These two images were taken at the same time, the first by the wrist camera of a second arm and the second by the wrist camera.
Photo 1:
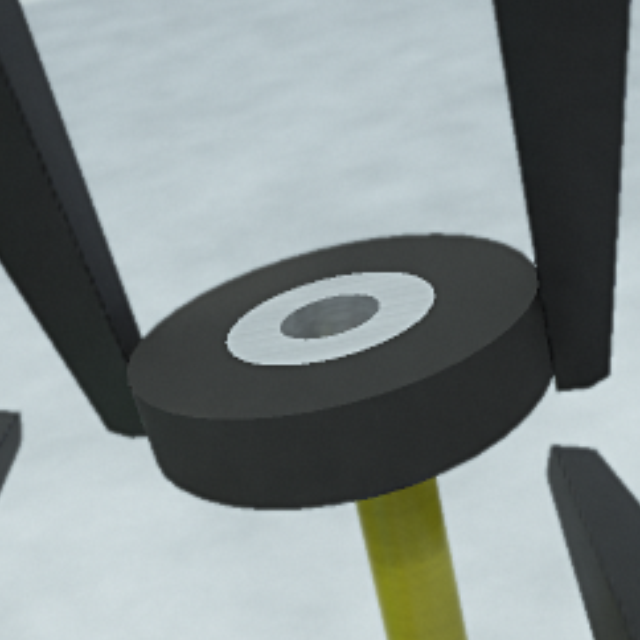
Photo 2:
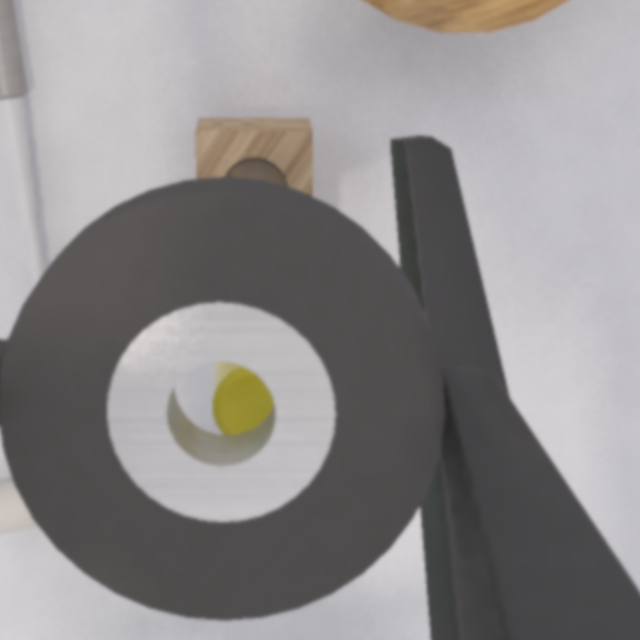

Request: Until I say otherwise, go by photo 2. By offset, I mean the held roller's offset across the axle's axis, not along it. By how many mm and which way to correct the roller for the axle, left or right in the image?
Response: 3.1 mm right
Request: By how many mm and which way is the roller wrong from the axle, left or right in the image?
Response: 3.1 mm left
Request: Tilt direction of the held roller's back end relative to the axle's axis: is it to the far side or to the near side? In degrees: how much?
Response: 0 degrees
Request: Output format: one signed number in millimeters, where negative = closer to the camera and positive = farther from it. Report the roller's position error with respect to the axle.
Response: -2.7
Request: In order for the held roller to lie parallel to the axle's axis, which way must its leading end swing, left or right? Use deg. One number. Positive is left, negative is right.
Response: 2
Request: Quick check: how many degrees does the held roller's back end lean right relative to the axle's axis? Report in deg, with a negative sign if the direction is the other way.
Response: -2
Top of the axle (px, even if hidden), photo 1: (380, 420)
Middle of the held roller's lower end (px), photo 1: (353, 404)
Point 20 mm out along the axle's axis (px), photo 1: (342, 238)
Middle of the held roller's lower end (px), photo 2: (226, 385)
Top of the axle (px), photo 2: (256, 409)
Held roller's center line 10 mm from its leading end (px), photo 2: (221, 413)
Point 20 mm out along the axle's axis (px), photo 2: (256, 470)
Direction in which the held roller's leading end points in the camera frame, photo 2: [0.00, -0.28, 0.96]
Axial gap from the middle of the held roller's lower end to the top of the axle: 0.9 mm
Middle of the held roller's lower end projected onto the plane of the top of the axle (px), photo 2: (226, 383)
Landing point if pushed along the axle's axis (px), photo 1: (354, 411)
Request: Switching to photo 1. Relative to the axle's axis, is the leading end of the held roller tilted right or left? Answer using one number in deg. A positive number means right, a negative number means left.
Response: 2
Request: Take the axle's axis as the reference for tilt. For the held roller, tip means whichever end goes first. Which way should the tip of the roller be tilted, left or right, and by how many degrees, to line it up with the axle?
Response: Left, 2 degrees
